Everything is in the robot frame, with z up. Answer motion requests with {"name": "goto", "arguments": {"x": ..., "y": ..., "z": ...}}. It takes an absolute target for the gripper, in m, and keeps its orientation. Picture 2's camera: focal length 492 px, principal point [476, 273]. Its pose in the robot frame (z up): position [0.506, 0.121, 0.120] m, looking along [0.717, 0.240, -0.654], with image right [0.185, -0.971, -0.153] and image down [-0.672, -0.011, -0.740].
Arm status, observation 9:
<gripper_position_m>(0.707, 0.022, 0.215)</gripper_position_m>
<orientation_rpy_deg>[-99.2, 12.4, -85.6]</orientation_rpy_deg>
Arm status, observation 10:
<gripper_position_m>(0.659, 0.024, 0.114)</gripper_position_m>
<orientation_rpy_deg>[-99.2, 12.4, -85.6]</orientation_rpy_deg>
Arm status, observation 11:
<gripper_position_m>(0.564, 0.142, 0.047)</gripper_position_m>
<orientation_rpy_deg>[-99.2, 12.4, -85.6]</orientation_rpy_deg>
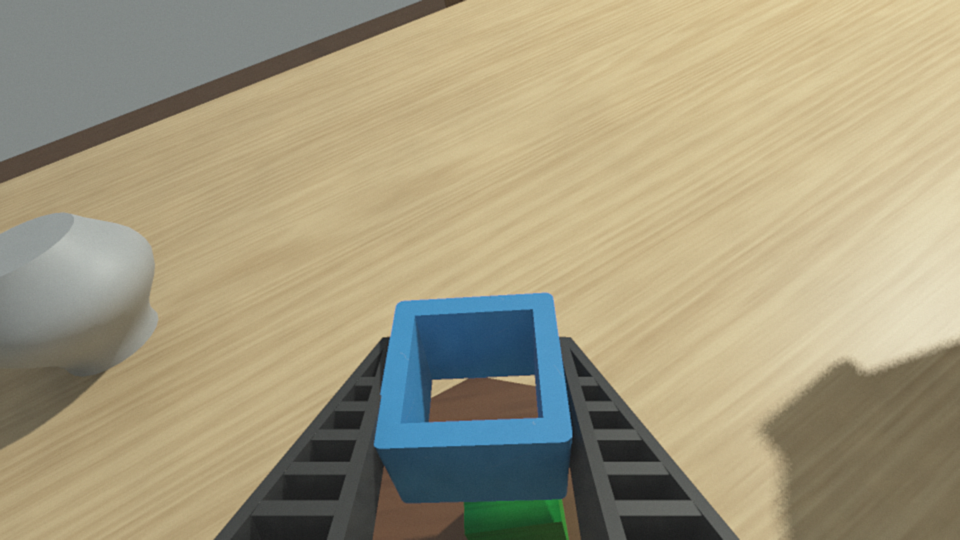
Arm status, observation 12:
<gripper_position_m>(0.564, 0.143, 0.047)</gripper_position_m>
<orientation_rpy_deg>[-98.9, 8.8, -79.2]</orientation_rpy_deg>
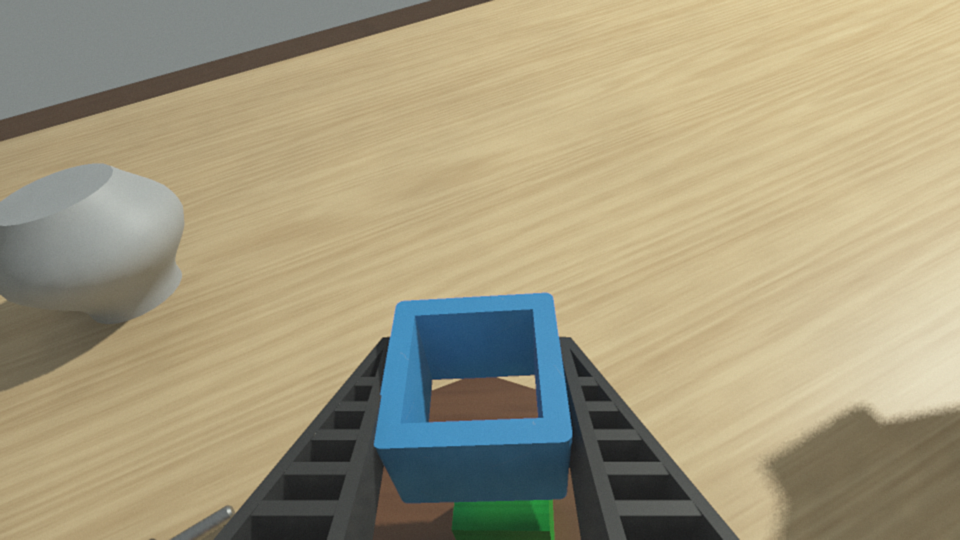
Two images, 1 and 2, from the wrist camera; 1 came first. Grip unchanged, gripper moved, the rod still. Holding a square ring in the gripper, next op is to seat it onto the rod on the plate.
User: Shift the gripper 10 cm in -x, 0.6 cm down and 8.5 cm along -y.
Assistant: {"name": "goto", "arguments": {"x": 0.464, "y": 0.058, "z": 0.041}}
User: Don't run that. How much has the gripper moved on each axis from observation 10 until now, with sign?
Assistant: (-0.095, 0.119, -0.067)
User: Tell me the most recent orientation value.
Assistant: [-98.9, 8.8, -79.2]
